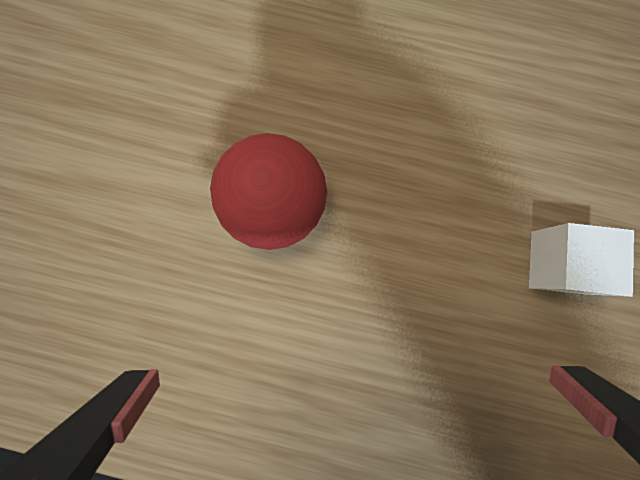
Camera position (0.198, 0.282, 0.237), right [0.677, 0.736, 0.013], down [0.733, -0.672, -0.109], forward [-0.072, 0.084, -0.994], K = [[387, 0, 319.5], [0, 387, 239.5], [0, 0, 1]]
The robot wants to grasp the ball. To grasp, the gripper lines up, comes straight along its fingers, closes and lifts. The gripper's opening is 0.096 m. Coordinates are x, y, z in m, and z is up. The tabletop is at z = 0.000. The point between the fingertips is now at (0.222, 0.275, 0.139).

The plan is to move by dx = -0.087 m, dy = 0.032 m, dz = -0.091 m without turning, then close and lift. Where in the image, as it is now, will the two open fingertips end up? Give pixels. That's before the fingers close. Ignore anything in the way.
(169, 155) and (360, 155)

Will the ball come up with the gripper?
No.

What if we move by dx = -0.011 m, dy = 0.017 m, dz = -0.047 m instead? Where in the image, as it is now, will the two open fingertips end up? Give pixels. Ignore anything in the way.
(226, 292) and (484, 290)
